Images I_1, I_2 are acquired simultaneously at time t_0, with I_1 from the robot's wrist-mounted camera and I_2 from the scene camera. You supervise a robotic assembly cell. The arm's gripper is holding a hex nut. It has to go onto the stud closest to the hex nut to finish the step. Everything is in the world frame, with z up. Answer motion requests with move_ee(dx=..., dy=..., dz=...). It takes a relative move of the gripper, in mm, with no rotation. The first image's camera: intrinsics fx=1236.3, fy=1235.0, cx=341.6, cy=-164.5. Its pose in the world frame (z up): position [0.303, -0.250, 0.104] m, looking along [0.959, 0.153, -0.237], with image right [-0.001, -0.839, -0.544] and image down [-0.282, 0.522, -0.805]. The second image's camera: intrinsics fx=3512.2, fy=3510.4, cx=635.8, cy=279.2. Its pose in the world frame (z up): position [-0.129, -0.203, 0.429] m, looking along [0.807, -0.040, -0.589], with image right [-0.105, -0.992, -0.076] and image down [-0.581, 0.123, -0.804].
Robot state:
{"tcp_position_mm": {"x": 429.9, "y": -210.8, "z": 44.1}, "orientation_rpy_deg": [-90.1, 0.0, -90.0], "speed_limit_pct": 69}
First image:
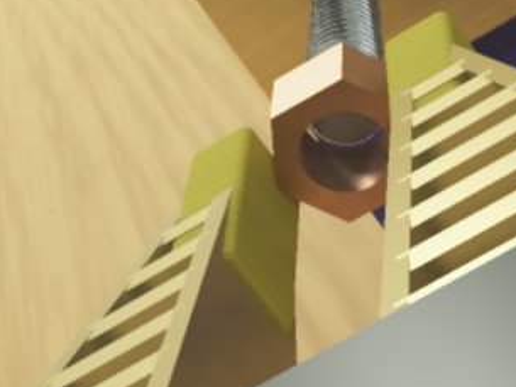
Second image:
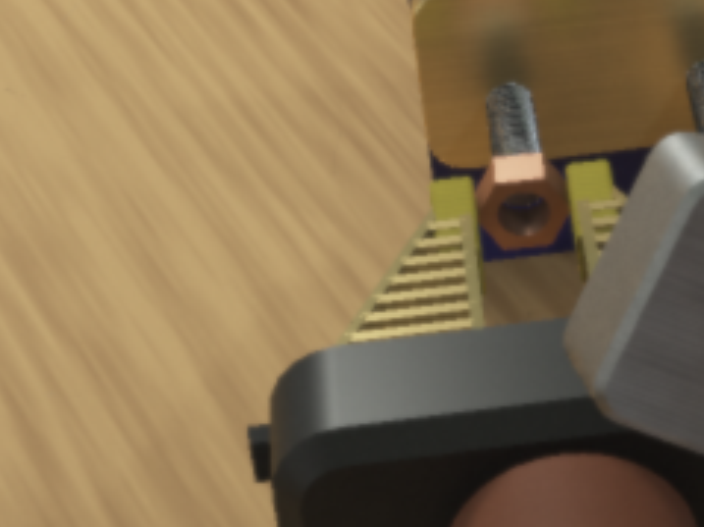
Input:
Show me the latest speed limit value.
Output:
69%
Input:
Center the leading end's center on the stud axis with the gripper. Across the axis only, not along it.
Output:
move_ee(dx=0.0, dy=0.0, dz=0.0)
